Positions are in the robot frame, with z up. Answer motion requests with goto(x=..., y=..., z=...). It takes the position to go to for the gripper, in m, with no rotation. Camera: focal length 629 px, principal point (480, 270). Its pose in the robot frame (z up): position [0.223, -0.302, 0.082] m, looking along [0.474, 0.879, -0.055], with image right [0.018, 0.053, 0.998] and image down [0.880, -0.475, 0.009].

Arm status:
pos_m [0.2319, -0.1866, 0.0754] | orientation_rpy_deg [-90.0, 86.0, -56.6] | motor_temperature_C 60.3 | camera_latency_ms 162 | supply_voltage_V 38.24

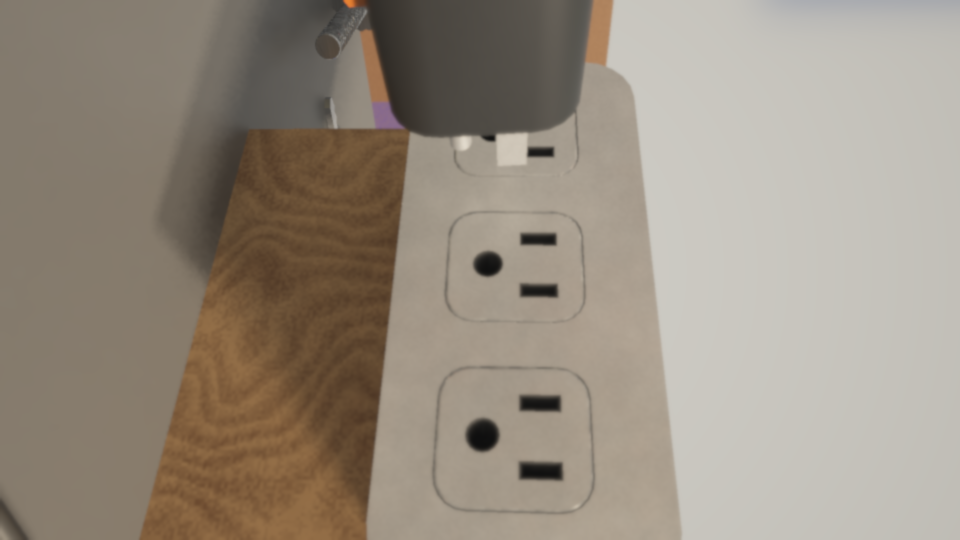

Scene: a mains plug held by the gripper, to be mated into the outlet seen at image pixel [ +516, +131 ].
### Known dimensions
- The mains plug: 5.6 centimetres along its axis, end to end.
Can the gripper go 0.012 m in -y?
goto(x=0.2319, y=-0.1986, z=0.0754)
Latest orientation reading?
[-90.0, 86.0, -56.6]
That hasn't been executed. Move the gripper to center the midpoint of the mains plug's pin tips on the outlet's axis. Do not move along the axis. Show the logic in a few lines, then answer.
Now at [0.2319, -0.1866, 0.0754]
Move by [-0.0062, 0.0094, 0.0065]
x: 0.2319 - 0.0062 = 0.2257
y: -0.1866 + 0.0094 = -0.1772
z: 0.0754 + 0.0065 = 0.0819
Answer: goto(x=0.2257, y=-0.1772, z=0.0819)
